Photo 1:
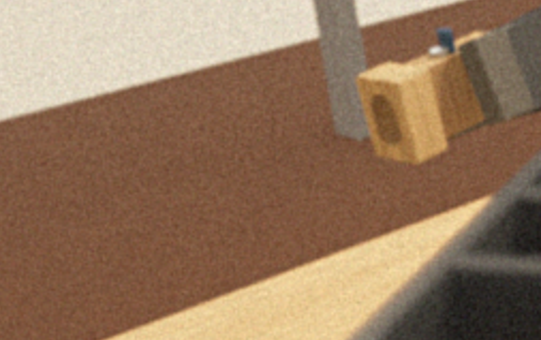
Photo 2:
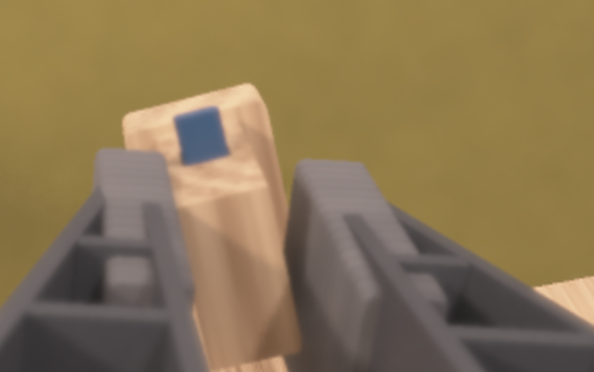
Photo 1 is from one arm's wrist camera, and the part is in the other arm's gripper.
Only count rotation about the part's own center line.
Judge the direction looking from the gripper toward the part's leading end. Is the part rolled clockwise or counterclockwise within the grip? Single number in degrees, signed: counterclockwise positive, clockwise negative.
18.1
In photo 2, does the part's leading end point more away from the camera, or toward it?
away
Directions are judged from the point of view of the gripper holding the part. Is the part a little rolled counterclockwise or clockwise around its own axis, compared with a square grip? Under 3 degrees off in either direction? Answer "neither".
counterclockwise
